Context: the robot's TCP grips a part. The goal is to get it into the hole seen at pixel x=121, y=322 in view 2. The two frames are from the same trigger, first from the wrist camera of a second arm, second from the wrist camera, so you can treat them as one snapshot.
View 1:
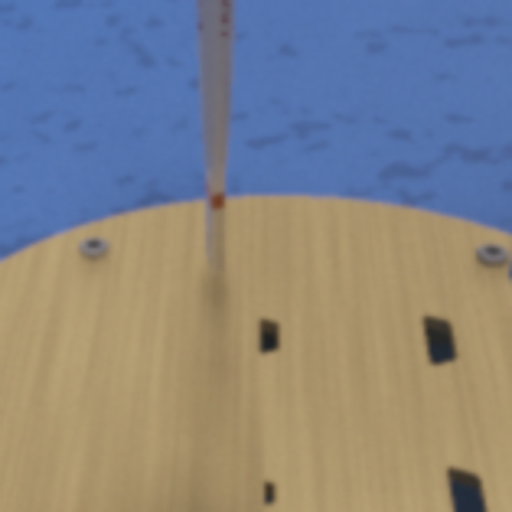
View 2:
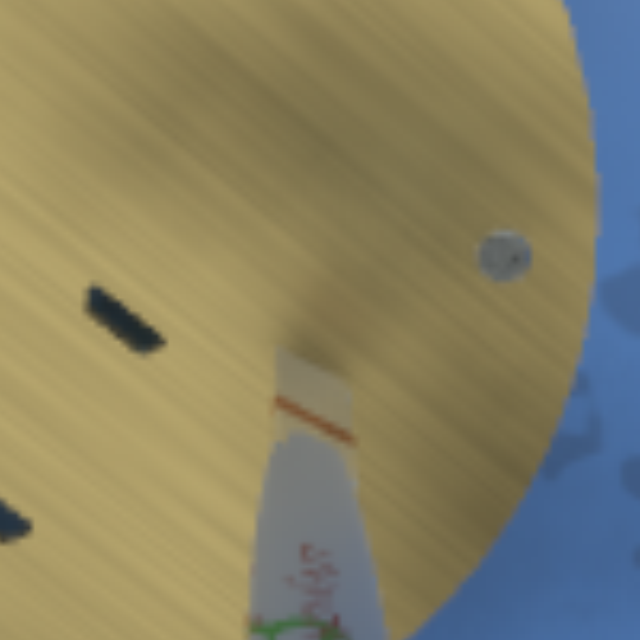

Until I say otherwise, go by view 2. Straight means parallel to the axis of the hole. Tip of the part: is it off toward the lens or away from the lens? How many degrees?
Toward the lens, 3°
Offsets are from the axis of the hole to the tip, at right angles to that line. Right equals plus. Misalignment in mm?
16.4 mm
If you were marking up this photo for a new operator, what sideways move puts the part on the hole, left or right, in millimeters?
Left, 16.4 mm
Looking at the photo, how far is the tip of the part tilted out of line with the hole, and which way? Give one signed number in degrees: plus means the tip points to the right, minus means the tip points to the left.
-6°
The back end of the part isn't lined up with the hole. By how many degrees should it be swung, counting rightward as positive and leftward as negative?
-6°
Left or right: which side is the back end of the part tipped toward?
Right
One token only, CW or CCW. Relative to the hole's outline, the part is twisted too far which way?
CCW
